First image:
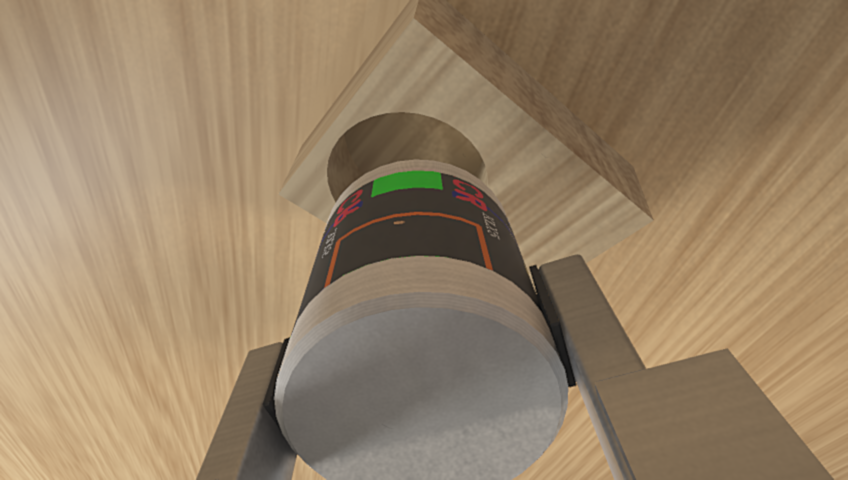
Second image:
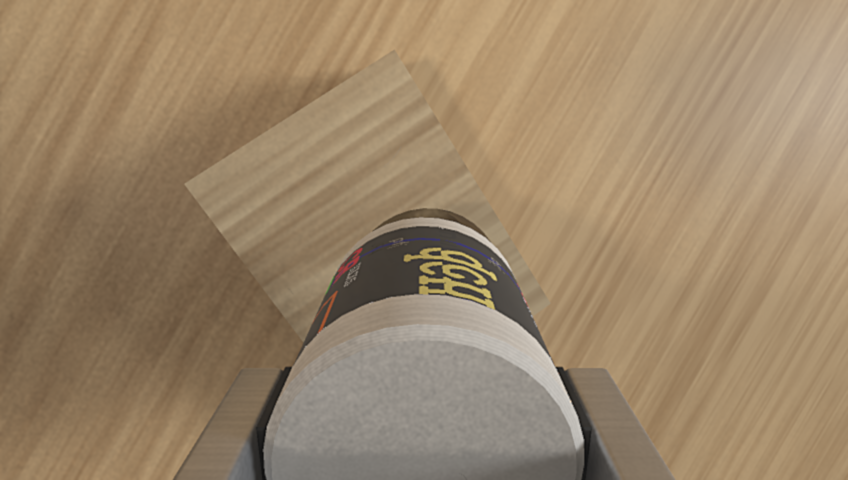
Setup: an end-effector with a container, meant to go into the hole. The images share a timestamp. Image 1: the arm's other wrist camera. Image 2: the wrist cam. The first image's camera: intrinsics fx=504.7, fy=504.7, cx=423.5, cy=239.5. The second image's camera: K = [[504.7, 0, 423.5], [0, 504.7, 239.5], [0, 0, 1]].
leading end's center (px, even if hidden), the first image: (418, 244)
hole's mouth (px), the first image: (407, 185)
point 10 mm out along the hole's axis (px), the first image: (404, 201)
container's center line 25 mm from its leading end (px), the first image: (419, 287)
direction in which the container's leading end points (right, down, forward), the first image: [-0.02, -0.49, 0.87]
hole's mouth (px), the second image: (427, 286)
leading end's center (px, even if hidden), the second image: (424, 306)
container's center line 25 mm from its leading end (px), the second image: (424, 345)
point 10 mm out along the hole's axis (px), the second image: (432, 292)
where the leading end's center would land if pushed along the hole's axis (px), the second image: (408, 284)
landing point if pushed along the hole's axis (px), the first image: (426, 183)
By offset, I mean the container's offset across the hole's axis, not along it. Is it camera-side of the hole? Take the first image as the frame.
Yes.
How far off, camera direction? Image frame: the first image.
2.4 mm too close to the camera.
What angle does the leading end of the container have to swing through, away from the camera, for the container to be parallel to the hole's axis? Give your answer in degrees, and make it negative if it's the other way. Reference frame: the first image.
-15
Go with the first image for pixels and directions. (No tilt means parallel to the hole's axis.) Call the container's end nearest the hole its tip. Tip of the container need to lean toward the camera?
Yes
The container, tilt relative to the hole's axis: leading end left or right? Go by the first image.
left
